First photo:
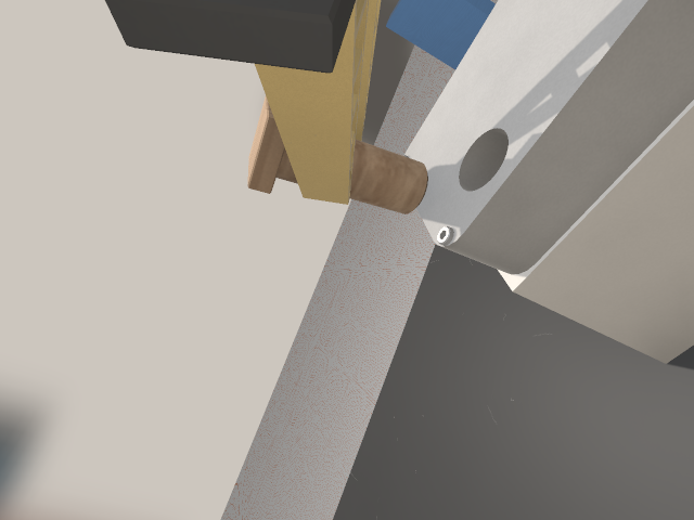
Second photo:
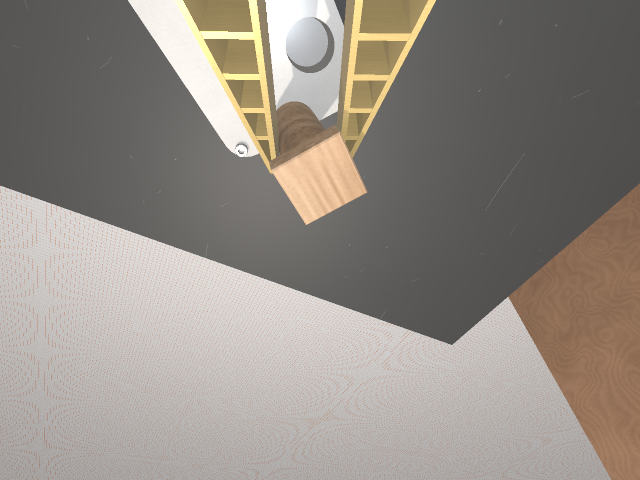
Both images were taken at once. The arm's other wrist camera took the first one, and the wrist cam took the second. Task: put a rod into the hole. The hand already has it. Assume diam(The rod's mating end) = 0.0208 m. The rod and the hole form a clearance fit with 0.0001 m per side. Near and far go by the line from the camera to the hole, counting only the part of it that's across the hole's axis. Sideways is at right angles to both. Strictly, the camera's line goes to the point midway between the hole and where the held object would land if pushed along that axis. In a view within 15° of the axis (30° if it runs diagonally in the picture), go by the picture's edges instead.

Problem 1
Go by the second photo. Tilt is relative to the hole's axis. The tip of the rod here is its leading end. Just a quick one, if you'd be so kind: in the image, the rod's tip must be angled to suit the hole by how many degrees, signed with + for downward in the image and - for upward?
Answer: +3°
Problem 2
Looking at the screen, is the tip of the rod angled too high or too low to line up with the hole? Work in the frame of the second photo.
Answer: Too high
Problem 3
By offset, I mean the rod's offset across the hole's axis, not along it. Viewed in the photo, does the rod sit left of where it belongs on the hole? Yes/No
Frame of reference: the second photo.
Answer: Yes
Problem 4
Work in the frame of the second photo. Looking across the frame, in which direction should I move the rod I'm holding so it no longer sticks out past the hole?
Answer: To the right.
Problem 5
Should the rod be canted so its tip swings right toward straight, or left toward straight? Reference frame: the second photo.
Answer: Right
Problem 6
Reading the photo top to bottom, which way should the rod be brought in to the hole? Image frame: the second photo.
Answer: Toward the top
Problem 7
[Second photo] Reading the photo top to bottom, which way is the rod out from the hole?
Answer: Toward the bottom
